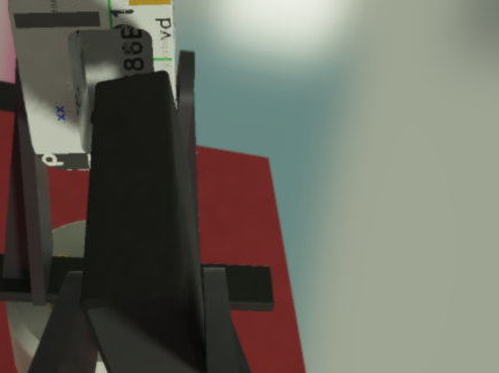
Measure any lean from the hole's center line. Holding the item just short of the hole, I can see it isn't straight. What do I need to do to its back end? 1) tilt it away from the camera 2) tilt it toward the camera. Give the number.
2
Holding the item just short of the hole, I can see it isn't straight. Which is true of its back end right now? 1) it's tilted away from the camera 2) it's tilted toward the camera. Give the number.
1
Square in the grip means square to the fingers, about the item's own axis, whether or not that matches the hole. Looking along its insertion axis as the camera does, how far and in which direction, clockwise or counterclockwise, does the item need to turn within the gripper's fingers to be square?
It needs to turn 8° clockwise in the fingers.
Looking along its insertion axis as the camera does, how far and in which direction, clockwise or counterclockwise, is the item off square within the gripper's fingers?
It's 8° counterclockwise off square in the fingers.
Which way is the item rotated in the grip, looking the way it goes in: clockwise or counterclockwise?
counterclockwise
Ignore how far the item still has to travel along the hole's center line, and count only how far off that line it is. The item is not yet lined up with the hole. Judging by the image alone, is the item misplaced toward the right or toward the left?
Toward the right
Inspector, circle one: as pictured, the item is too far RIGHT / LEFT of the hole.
Right
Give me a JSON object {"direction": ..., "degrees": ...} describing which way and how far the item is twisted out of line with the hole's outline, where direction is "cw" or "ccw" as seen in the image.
{"direction": "ccw", "degrees": 9}
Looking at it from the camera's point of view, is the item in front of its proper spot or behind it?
behind
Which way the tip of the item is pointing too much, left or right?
It points too much to the left.
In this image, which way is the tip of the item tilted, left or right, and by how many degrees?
Left, 3 degrees
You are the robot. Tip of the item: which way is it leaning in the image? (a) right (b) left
b
